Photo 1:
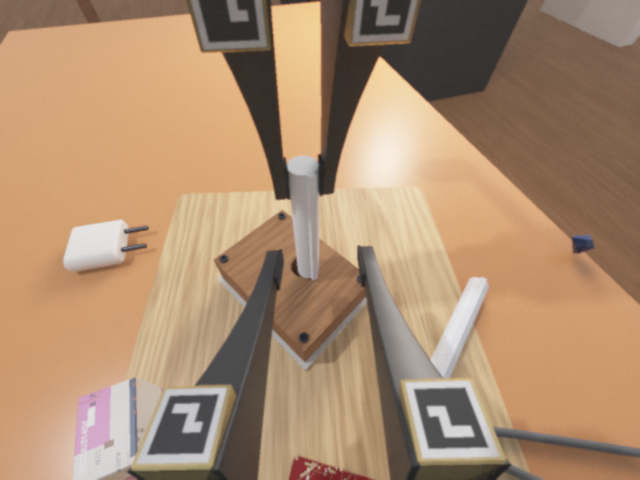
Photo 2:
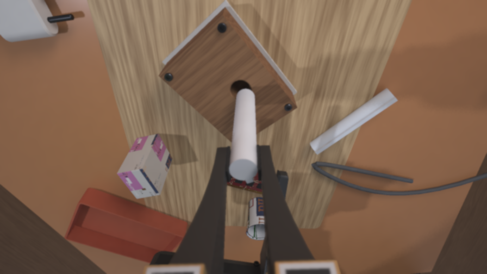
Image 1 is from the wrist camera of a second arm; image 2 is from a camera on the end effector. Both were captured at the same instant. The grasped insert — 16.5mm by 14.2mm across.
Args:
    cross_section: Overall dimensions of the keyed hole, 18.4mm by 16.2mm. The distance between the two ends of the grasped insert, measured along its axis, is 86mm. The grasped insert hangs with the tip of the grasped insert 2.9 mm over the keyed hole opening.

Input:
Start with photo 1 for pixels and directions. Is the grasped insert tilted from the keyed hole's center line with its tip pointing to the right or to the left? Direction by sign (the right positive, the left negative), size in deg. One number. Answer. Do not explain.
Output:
1
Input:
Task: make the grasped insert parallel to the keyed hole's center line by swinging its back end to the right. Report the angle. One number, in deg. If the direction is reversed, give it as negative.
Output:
1
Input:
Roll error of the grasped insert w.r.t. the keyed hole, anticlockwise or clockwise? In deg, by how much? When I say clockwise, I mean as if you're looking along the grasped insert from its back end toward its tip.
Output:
16° clockwise
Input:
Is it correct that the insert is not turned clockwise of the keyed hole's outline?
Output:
No
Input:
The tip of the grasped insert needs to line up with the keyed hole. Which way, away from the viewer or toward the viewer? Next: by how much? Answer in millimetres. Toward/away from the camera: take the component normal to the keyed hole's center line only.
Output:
4.5 mm away
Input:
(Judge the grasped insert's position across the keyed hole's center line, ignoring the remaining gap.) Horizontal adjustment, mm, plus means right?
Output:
-4.3 mm
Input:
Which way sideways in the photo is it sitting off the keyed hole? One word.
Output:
right
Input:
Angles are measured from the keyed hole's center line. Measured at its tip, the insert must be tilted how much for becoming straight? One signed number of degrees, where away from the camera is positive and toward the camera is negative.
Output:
+3°
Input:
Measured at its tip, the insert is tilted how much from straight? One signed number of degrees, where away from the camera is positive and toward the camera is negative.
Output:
-3°
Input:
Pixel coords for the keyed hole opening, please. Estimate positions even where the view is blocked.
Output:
(302, 265)
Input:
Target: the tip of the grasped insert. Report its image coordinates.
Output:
(308, 269)
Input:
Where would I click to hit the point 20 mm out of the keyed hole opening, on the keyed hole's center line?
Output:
(301, 250)
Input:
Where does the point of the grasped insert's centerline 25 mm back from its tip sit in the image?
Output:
(307, 246)
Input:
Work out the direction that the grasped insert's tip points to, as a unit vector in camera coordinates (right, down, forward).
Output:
[0.00, 0.63, 0.78]
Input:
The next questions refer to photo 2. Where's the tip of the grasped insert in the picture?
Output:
(245, 97)
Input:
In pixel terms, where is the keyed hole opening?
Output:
(240, 90)
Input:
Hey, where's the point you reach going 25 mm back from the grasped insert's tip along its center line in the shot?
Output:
(245, 112)
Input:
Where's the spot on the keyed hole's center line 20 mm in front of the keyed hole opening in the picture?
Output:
(240, 102)
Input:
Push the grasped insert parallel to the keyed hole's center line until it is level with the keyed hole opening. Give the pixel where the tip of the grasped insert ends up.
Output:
(245, 95)
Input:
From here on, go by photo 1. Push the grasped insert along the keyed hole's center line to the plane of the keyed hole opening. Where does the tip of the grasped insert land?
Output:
(308, 271)
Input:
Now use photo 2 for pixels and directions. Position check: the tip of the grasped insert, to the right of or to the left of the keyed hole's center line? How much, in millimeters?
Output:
4.0 mm right
